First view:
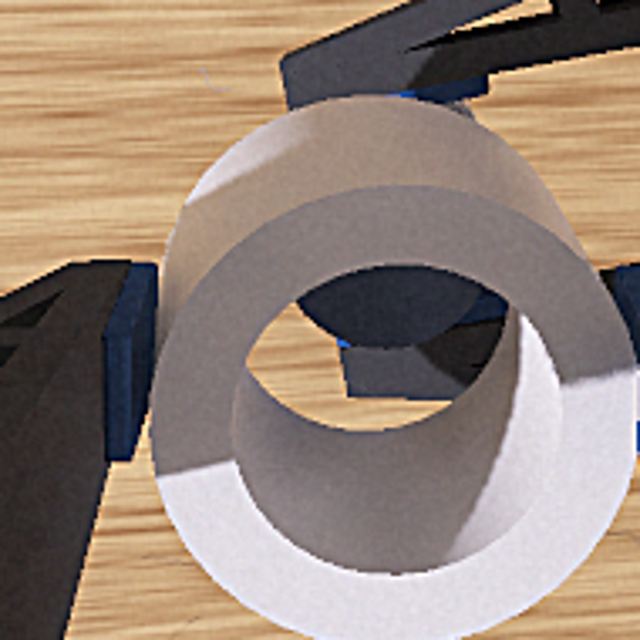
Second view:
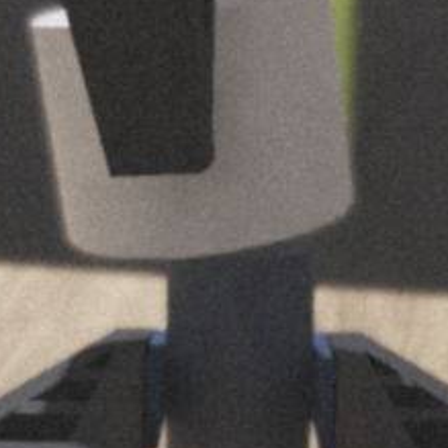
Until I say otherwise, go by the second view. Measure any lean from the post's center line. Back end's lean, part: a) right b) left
b
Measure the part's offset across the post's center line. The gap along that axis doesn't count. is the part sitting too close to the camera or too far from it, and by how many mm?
too far from the camera, 1.7 mm
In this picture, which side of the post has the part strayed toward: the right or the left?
It has strayed toward the left.
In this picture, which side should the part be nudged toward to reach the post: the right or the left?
It should be nudged toward the right.
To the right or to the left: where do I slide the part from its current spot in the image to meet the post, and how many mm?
To the right, 3.1 mm
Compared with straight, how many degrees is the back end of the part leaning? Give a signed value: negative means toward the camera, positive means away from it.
-3°
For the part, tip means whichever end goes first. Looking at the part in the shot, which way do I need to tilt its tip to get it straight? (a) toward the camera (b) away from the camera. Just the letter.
a
